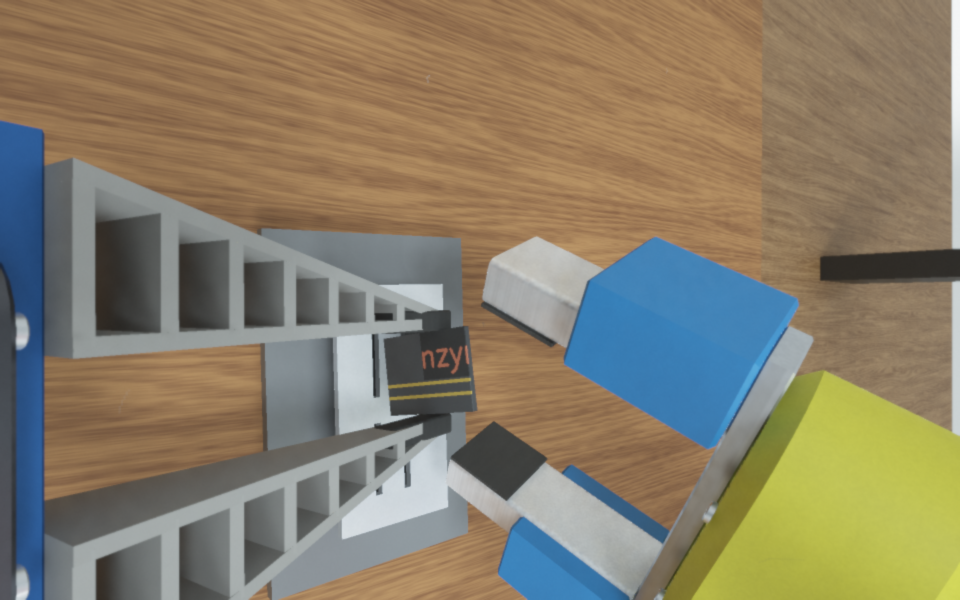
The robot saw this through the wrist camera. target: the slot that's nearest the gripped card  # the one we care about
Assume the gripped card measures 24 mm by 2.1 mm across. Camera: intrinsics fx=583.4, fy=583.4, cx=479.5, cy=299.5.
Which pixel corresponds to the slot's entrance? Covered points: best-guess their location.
x=375, y=361
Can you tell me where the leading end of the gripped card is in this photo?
x=388, y=376
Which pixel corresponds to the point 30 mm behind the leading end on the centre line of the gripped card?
x=465, y=368
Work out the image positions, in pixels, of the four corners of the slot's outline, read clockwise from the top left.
x=371, y=325, x=378, y=325, x=380, y=397, x=373, y=398
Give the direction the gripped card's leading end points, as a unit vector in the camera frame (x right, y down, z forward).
[-0.81, 0.15, 0.56]
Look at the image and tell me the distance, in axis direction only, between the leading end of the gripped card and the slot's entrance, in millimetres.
16.9 mm
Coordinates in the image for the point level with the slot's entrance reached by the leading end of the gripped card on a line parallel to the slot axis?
x=363, y=372
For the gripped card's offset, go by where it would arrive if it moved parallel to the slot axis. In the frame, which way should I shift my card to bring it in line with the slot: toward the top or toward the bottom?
top
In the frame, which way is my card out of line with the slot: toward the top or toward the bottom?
bottom
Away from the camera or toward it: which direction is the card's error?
Toward the camera.
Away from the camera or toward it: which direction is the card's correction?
Away from the camera.
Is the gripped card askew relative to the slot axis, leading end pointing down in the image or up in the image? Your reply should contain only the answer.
down
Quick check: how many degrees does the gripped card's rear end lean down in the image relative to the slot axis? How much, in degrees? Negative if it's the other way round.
-12
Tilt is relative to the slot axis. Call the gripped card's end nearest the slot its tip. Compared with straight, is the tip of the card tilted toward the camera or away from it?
The tip is tilted 14° toward the camera.
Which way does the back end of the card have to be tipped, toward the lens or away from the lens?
Toward the lens
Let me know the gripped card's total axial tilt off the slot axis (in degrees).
18°
